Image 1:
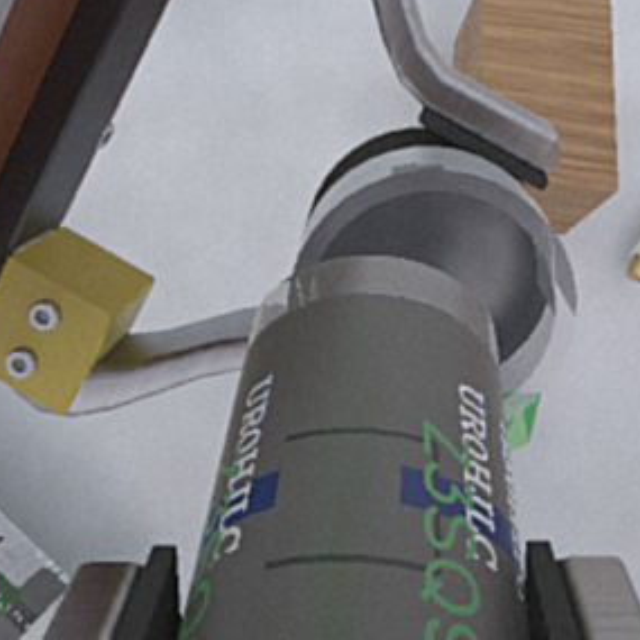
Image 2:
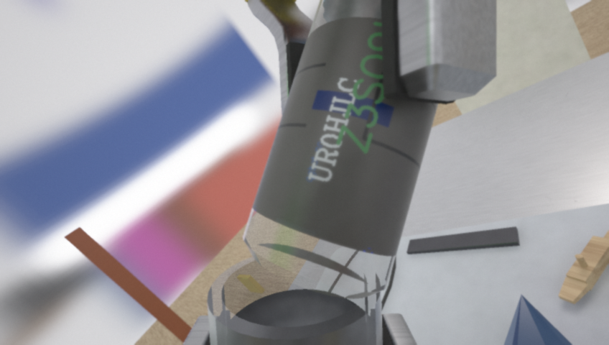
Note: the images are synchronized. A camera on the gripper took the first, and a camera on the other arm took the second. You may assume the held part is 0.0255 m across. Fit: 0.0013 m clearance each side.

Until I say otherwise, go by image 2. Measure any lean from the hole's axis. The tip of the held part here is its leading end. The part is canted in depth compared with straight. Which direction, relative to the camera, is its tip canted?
Toward the camera
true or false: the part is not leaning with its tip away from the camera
true
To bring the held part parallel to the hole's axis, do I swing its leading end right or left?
Right
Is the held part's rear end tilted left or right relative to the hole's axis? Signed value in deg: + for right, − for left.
20
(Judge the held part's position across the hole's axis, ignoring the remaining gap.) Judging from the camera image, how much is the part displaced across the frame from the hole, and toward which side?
3 mm toward the right
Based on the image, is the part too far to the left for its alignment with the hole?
No
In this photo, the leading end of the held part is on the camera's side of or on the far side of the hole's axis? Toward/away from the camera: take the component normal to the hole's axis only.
Camera's side
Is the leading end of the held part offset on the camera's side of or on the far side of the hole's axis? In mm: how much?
6 mm to the camera's side
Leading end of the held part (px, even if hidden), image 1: (374, 332)
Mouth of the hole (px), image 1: (432, 310)
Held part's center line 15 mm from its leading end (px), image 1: (366, 461)
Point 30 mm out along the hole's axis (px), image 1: (459, 485)
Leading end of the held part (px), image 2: (310, 266)
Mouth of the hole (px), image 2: (295, 278)
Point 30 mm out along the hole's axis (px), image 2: (287, 127)
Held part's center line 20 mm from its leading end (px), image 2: (342, 158)
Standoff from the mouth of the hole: 5 mm
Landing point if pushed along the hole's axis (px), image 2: (311, 293)
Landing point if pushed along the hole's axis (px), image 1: (374, 311)
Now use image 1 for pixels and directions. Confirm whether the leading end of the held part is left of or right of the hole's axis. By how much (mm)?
7 mm left
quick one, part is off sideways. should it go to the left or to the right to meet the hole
to the right
